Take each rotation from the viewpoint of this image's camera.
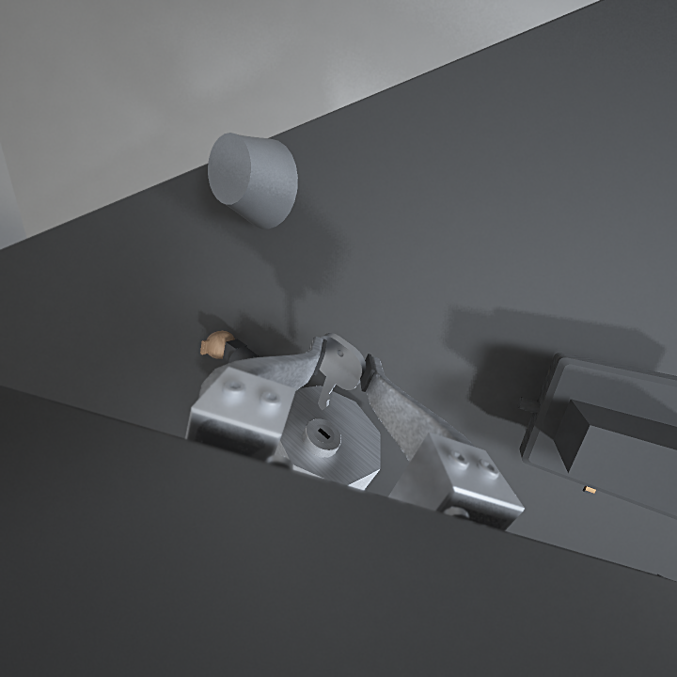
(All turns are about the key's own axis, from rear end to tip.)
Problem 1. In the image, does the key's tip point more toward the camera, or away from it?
away
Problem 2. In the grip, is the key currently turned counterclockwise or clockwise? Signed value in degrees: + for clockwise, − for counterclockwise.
29
